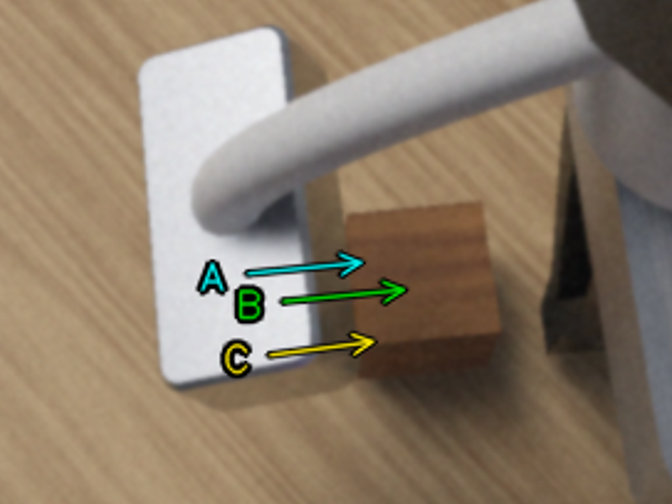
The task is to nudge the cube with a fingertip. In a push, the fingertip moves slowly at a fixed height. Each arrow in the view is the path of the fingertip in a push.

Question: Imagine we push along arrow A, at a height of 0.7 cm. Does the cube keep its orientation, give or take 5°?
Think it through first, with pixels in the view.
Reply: The push goes from [247, 273] to [360, 262].
In the view, it goes mostly right.
The center of mass is at [418, 292]. Projected to the push's height, it's at [415, 303].
The push's line passes above the center of mass.
Pushing right, above the center of mass, turns it clockwise.
Answer: No.
